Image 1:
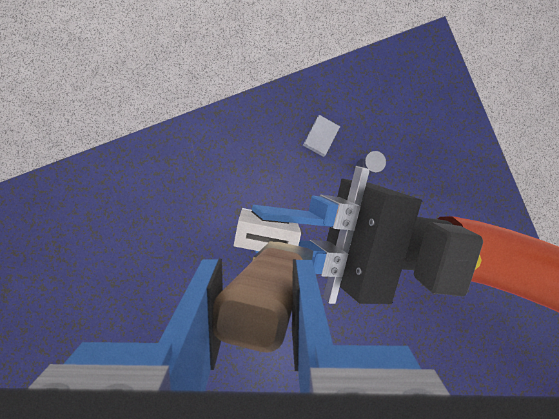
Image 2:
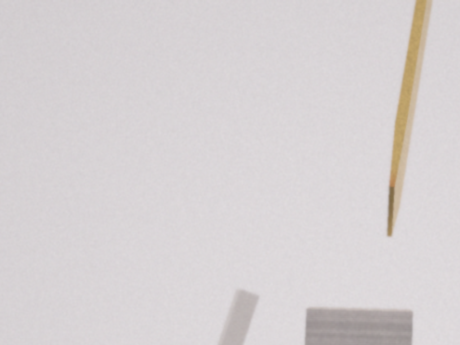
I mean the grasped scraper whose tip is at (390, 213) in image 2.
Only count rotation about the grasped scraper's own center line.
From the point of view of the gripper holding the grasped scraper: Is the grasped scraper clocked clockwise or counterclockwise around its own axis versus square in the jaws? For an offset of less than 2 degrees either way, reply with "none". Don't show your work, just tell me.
clockwise

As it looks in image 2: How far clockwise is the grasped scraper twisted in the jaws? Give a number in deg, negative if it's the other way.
-11.1

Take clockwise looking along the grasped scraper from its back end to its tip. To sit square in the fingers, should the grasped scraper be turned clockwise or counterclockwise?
counterclockwise

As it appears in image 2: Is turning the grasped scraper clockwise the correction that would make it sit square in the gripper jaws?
yes
